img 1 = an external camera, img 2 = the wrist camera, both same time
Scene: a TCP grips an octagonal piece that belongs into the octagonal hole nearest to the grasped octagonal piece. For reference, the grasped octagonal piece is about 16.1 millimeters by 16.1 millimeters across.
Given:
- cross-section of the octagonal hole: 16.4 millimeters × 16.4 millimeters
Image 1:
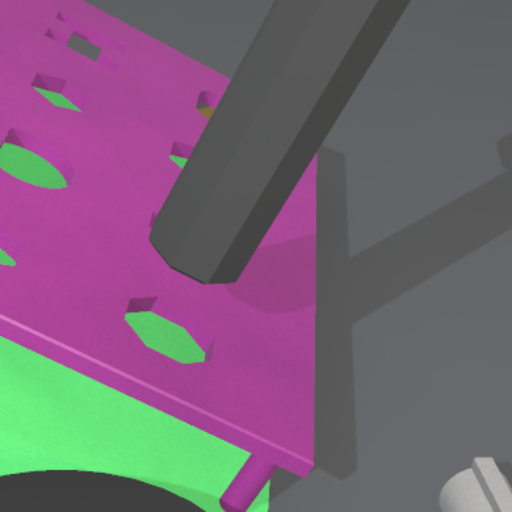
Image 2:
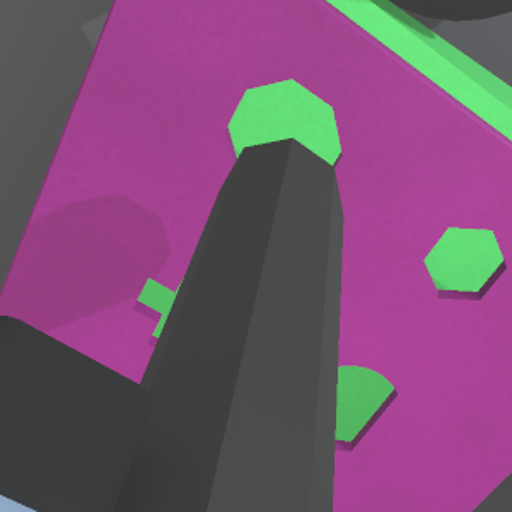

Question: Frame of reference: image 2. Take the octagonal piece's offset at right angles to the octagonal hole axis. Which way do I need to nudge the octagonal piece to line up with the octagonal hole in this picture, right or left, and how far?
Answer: Left, 2 mm
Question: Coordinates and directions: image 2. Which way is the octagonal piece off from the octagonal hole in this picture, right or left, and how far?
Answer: Right, 2 mm
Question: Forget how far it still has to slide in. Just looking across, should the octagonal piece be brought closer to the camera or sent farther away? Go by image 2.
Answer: closer
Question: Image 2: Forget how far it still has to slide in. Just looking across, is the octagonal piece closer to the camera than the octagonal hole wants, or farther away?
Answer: farther away
